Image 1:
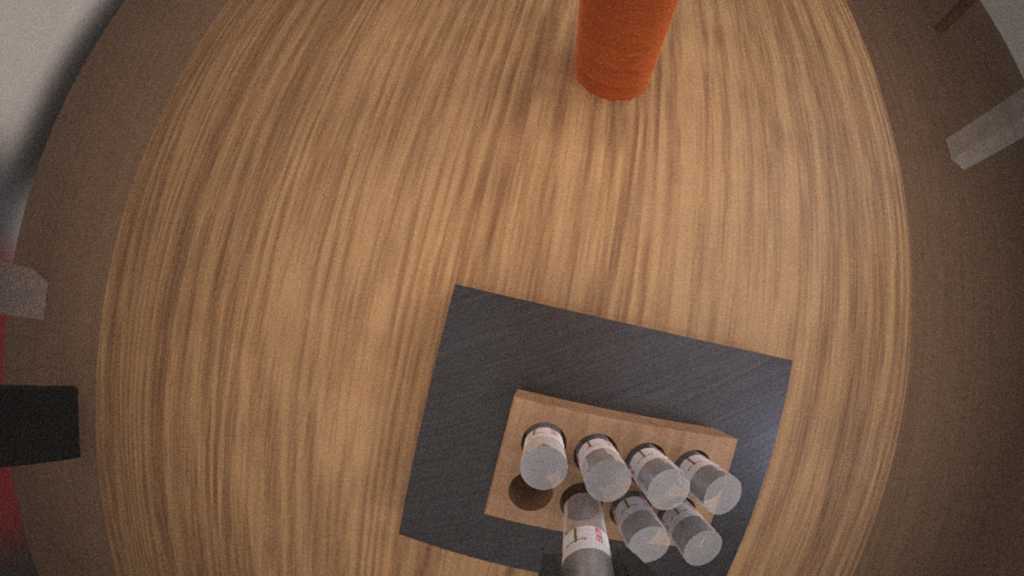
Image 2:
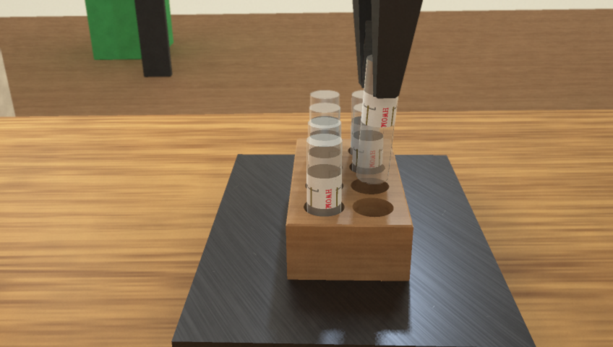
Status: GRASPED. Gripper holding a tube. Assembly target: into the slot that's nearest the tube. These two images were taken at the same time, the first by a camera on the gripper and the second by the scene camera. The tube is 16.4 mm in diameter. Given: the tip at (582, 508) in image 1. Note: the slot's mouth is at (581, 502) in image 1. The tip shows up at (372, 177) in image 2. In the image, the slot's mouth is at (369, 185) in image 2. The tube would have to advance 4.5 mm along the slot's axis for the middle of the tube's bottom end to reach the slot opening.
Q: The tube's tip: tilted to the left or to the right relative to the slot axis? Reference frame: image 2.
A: Left
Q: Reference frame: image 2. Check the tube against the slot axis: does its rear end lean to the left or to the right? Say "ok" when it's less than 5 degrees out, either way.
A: ok
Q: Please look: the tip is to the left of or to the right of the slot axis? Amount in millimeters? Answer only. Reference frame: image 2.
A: Right, 1.0 mm
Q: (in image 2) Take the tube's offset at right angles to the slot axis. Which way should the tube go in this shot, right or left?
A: It should go left.
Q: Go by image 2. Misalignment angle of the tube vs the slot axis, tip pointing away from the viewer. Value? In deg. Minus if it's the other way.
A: +2
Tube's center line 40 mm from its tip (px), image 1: (586, 556)
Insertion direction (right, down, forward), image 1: [0.08, 0.15, 0.99]
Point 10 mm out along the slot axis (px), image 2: (370, 168)
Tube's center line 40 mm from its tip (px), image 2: (379, 104)
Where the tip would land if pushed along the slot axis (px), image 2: (371, 185)
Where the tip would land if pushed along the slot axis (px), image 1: (581, 504)
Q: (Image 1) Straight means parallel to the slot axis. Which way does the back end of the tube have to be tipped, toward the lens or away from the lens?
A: Toward the lens
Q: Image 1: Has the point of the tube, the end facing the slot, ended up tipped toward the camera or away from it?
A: Toward the camera
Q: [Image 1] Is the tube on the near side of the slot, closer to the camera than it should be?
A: No
